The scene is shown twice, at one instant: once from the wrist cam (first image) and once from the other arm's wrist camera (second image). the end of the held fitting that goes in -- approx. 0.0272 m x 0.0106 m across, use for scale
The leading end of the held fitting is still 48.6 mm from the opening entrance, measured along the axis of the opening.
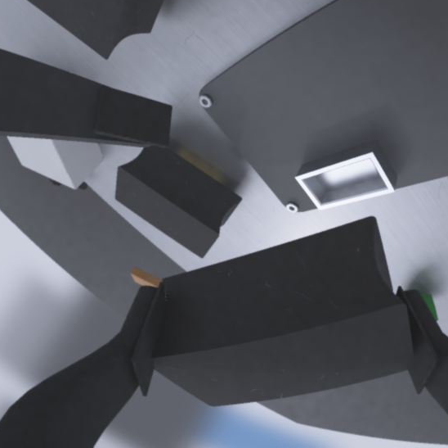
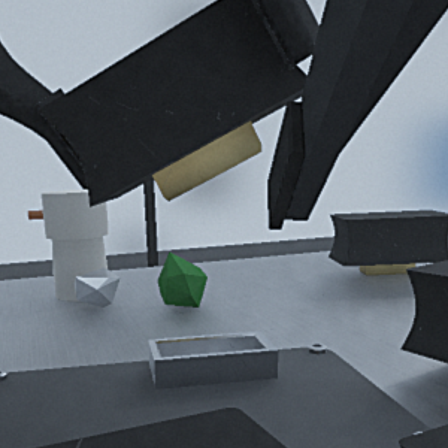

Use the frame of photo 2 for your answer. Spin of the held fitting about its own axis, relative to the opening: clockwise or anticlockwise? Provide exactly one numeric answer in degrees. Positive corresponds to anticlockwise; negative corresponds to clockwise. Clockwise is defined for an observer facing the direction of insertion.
-15
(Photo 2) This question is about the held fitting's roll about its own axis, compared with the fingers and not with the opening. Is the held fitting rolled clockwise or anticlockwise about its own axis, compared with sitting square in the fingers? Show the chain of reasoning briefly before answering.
Across its leading end, its midline runs from (171, 200) to (261, 152)
Square in the fingers, that would run from (178, 196) to (257, 154)
So it's rolled about 25° anticlockwise
So: Anticlockwise
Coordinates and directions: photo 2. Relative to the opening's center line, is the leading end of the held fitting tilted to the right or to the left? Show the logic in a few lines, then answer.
Leading end at (215, 176)
30 mm back along its center line: (160, 65)
If it were straight, that would be at (212, 48)
The difference has a component of 52.8 px to the left
At about 4.11 px/mm, that's 52.8 / 4.11 = 12.8 mm
Its tail end leans asin(12.8 / 30) = 25° that way, so its leading end points to the right
So: Right
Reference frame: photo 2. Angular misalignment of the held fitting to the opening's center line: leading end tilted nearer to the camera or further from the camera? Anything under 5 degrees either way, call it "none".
none
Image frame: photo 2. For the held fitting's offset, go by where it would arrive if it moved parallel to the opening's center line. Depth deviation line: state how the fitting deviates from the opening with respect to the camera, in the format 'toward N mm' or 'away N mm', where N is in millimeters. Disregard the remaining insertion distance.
toward 10.4 mm
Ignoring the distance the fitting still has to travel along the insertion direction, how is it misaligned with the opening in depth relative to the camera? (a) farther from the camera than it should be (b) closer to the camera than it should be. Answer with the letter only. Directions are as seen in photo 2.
b
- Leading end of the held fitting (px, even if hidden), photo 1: (280, 268)
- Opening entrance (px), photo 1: (343, 184)
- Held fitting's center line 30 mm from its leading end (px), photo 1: (285, 363)
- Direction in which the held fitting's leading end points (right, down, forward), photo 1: [-0.01, -0.63, 0.78]
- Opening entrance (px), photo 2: (210, 344)
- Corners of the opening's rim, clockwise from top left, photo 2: (156, 341), (254, 333), (267, 347), (161, 356)
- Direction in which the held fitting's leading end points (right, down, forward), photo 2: [0.46, 0.87, 0.19]
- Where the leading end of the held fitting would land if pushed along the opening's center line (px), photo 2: (219, 356)
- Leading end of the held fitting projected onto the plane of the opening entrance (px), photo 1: (328, 163)
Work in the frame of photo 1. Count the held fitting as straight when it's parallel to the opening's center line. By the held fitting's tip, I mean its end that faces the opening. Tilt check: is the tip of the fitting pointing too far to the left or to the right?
left
